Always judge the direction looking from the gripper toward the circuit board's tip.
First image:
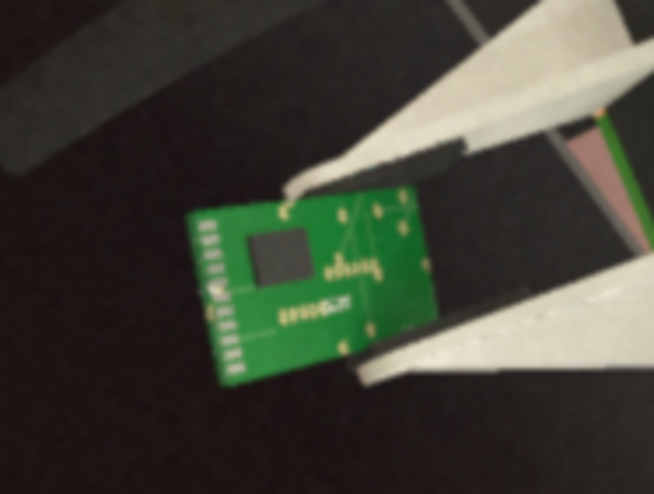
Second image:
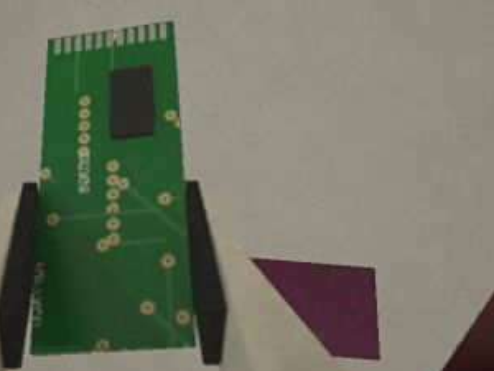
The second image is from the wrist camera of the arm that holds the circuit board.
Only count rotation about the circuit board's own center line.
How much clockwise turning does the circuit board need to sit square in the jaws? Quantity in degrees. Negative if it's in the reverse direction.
13
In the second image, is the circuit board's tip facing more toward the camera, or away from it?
away
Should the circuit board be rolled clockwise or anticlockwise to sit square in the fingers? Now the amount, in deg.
13 degrees clockwise
